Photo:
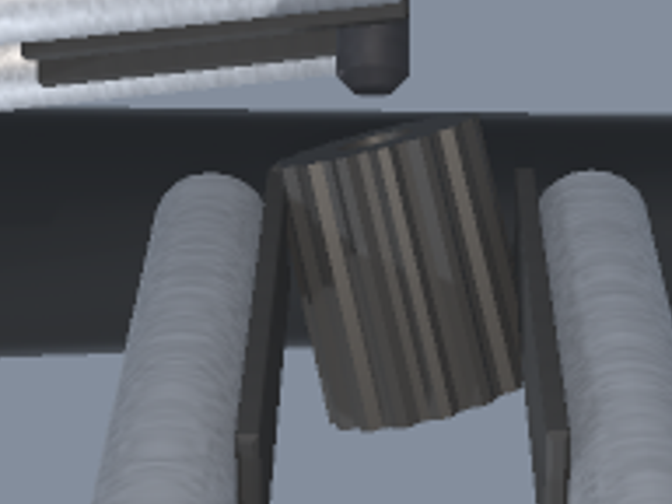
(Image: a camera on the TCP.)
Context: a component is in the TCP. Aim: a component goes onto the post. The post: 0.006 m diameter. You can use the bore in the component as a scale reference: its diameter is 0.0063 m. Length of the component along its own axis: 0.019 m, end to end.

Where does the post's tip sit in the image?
[373, 90]
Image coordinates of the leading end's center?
[374, 139]
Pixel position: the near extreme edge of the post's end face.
[373, 85]
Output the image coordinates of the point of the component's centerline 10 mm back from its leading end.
[405, 269]
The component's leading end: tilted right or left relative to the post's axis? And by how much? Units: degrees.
14 degrees left
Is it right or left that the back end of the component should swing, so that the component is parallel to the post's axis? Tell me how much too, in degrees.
14 degrees left
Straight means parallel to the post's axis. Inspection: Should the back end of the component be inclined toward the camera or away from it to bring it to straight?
The back end should be inclined 20° toward the camera.
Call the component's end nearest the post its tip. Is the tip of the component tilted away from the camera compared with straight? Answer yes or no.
no
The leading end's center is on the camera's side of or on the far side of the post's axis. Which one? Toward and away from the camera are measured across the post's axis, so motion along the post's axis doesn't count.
camera's side
